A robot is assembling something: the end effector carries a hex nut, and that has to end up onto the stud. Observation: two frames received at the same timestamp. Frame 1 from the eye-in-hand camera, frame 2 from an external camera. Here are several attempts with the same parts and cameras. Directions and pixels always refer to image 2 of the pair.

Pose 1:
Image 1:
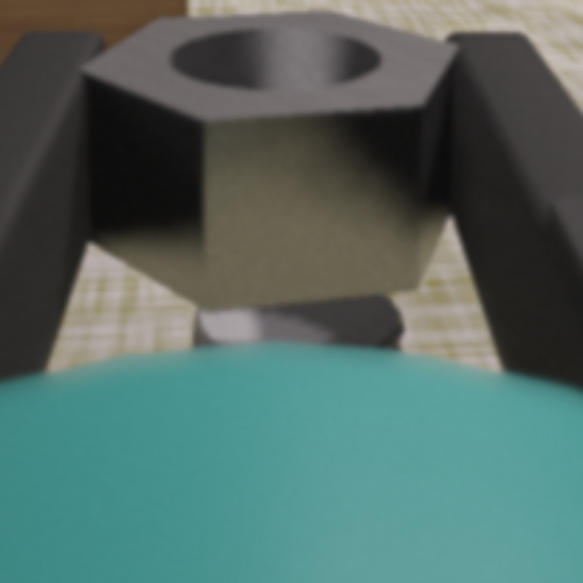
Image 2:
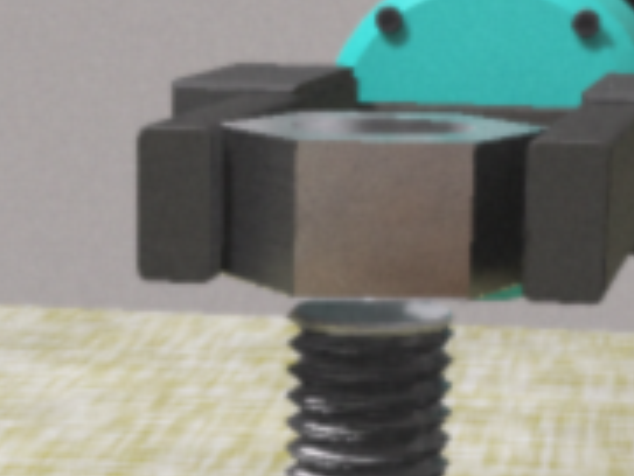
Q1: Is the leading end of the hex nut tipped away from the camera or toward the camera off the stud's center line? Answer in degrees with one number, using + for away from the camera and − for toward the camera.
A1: 0

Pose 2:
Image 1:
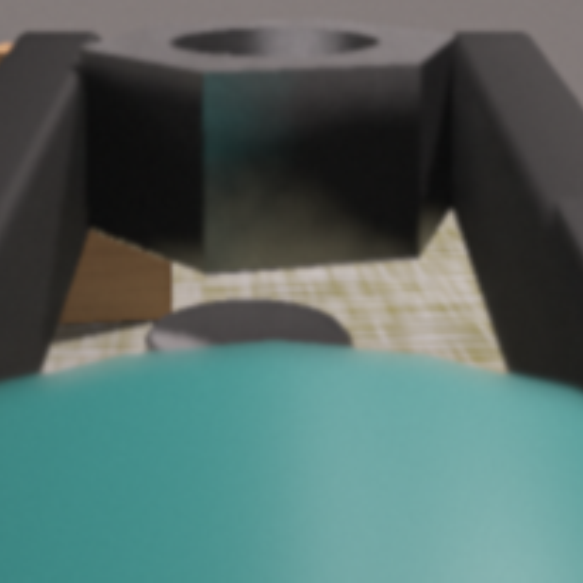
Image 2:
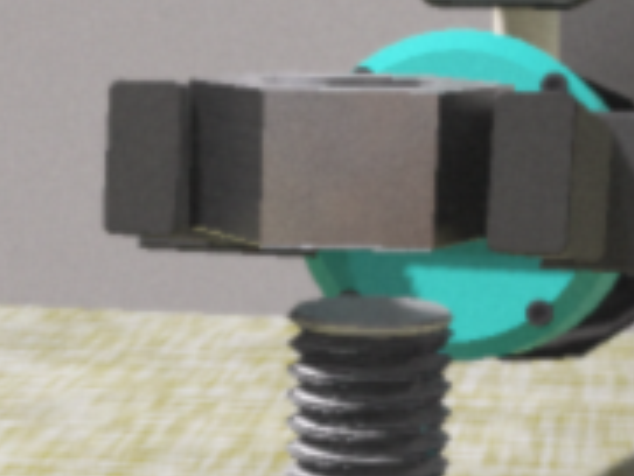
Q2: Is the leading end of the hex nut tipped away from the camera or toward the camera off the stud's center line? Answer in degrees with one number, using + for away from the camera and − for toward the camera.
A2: -1

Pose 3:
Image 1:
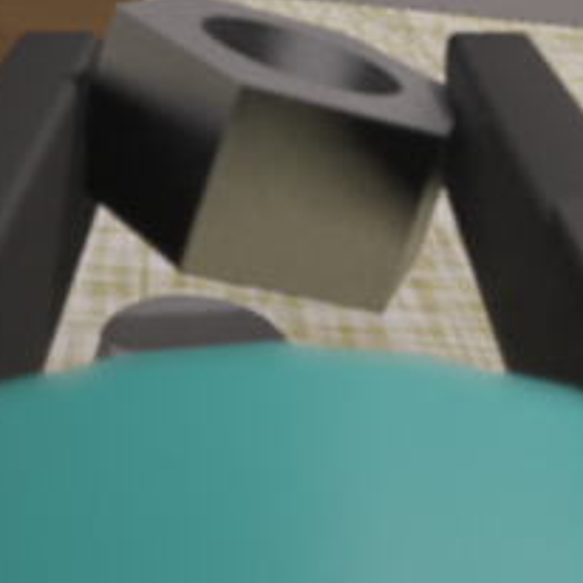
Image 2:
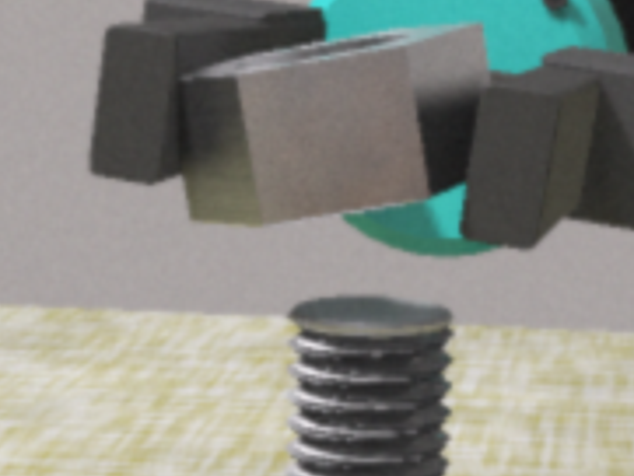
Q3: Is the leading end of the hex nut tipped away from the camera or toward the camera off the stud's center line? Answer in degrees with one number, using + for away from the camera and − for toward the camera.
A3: 0

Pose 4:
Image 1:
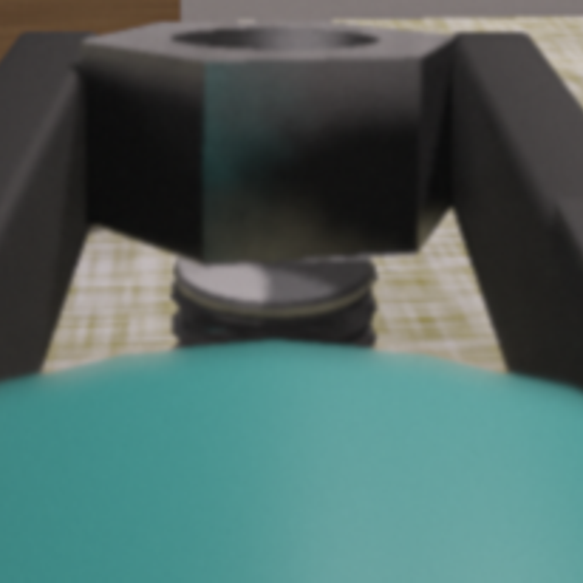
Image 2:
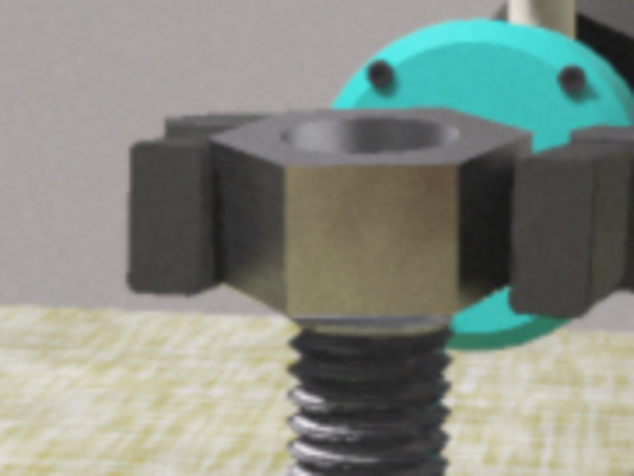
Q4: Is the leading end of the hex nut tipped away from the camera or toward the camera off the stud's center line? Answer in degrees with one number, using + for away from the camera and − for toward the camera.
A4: 6
